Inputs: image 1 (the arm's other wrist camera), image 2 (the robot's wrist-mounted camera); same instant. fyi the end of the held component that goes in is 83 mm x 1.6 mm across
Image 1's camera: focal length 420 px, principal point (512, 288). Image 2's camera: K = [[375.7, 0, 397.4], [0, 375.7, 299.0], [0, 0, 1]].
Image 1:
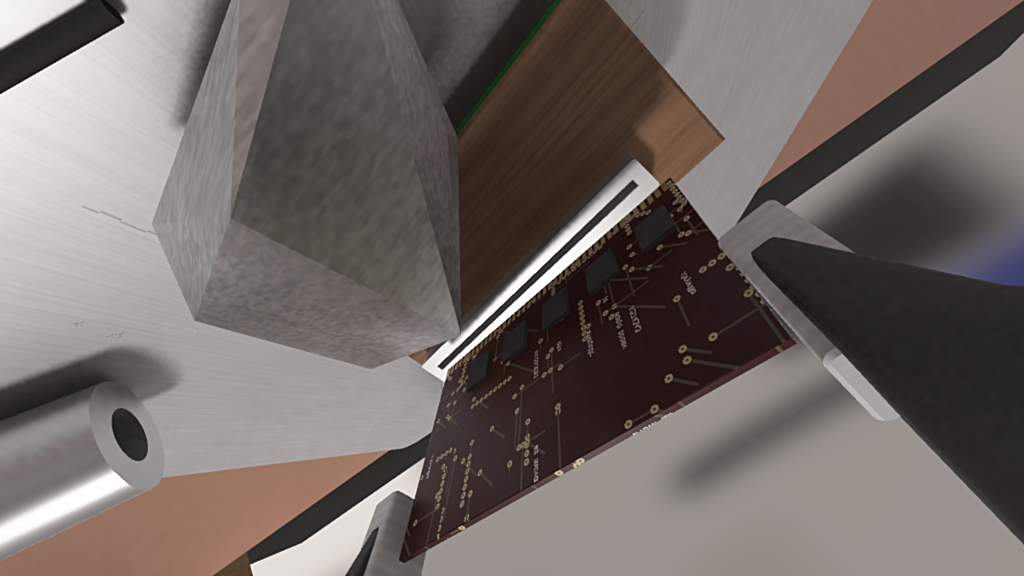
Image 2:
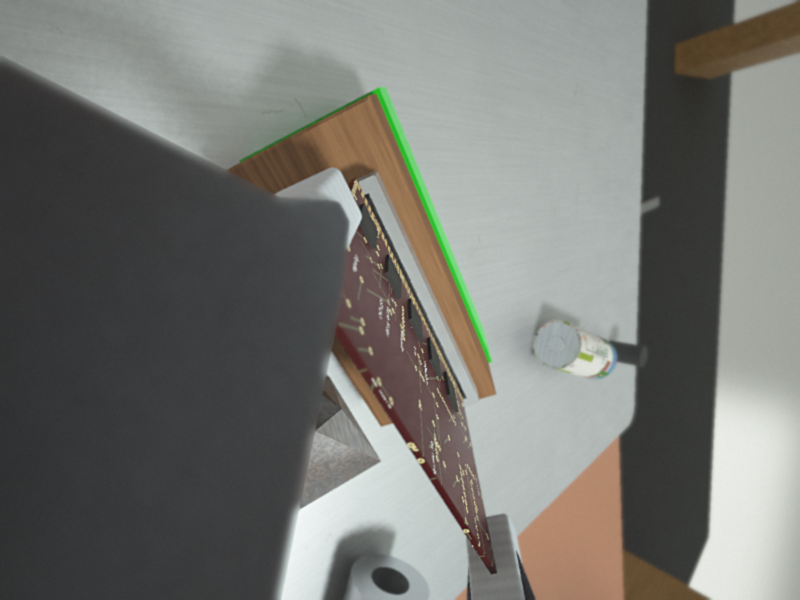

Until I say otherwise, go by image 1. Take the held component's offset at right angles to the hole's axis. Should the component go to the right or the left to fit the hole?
It should go to the left.
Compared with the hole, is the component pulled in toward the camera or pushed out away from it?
Pulled in
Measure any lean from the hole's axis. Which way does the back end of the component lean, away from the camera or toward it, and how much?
Away from the camera, 3 degrees.
